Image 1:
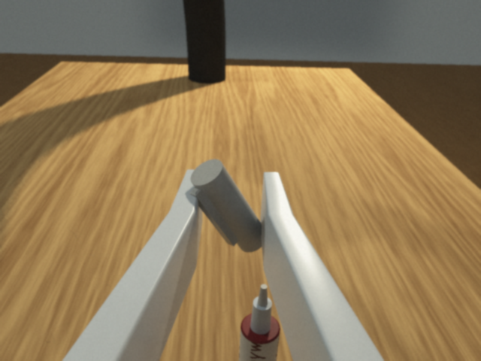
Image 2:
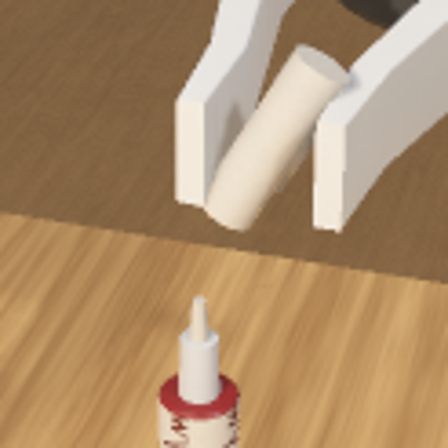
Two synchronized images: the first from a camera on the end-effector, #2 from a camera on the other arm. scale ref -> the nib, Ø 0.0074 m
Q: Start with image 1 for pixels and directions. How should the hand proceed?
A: Tilt the held cap's tail end 26° right and 15° to the far side, pivoting on its lower end. Shift the held cap 5 mm right. Then guide it straight on.
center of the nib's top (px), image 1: x=263, y=286
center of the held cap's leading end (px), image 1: x=253, y=239
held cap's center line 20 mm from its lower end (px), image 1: x=225, y=199
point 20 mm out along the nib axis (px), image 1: x=268, y=239
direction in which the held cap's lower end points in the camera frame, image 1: [0.43, 0.68, 0.60]
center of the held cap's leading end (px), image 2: x=224, y=212
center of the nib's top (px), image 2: x=199, y=300
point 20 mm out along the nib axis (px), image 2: x=199, y=201
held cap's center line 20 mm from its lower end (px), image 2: x=285, y=119
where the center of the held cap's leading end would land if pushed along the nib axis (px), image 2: x=223, y=307
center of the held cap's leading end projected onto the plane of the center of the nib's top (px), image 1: x=250, y=284

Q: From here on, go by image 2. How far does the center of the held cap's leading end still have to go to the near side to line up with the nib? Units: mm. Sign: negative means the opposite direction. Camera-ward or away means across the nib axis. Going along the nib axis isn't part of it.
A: -2

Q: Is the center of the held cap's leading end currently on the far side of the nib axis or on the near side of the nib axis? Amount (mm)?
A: 2 mm to the near side
